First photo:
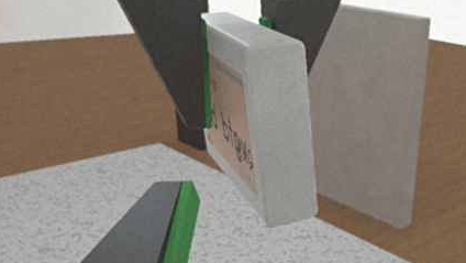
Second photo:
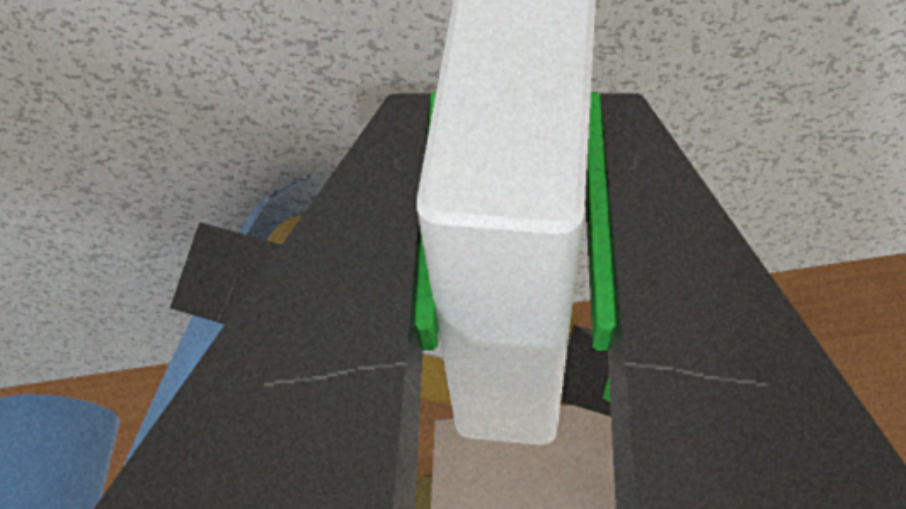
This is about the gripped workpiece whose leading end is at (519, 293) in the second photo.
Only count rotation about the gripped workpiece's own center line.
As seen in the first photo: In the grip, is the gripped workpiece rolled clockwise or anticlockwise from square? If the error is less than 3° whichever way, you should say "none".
Anticlockwise

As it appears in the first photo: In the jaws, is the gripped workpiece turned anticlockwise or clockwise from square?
Anticlockwise

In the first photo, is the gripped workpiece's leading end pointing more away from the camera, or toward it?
Toward
